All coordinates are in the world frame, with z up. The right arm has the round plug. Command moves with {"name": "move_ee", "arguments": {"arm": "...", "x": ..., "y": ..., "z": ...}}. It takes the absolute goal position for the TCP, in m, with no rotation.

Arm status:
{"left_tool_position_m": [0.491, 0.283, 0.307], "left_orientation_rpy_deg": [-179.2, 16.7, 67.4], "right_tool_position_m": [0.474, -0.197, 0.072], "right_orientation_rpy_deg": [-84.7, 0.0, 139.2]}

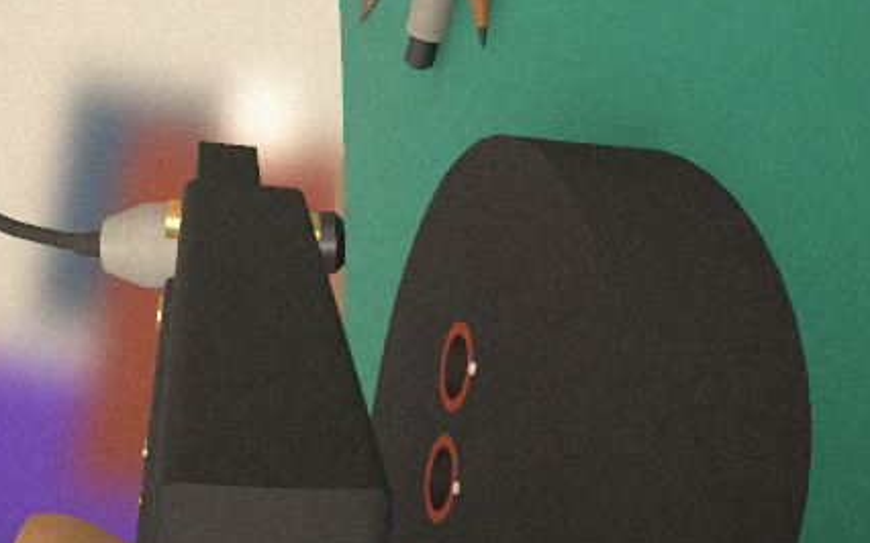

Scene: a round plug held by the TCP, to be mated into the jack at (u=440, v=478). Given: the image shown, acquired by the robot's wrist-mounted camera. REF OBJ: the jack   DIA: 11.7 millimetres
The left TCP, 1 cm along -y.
{"name": "move_ee", "arguments": {"arm": "left", "x": 0.491, "y": 0.273, "z": 0.307}}
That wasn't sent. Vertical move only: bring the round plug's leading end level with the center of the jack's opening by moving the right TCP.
{"name": "move_ee", "arguments": {"arm": "right", "x": 0.474, "y": -0.197, "z": 0.051}}
